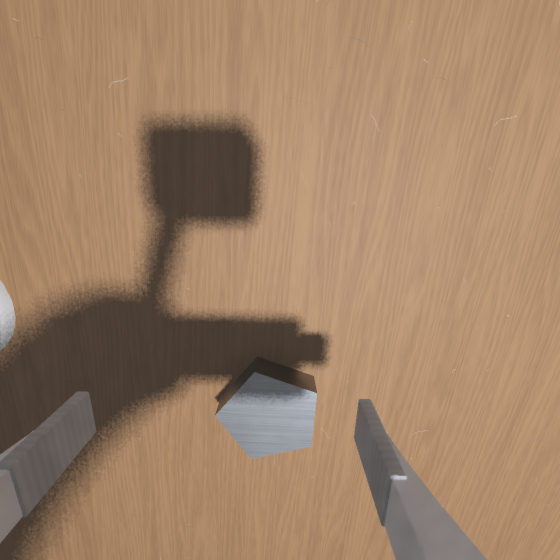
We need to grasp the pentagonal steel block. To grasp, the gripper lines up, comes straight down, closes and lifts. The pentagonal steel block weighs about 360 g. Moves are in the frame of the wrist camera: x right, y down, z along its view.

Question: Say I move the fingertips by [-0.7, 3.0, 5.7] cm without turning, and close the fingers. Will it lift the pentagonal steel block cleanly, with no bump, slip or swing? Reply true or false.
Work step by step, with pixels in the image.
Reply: Open fingertips: [145, 415] and [319, 419]
Their height above the table: 1.3 cm
Way in: clear.
The fingers overlap it by 0.4 cm from their tips.
Width at the pads: 6.0 cm
Once gripped, the pads press on it head-on.
Weight: about 360 g
Center of mass: [270, 408], 0.3 cm horizontally from the middle of where it's gripped
The pads can hold that.
Answer: true
